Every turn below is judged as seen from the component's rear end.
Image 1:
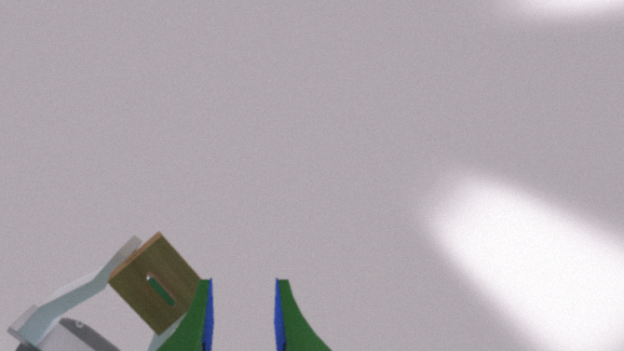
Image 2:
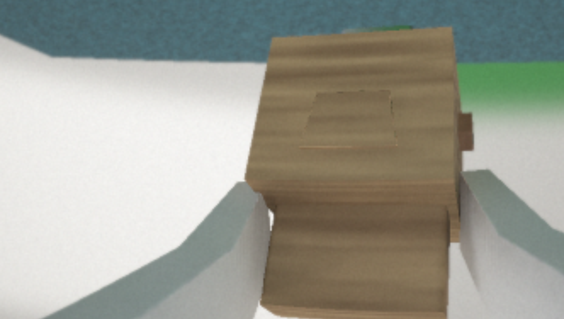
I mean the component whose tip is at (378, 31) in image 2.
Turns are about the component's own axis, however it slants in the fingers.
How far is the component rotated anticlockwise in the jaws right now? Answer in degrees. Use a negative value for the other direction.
+10
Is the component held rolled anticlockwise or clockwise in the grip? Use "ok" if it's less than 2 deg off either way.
anticlockwise
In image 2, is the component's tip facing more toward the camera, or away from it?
away
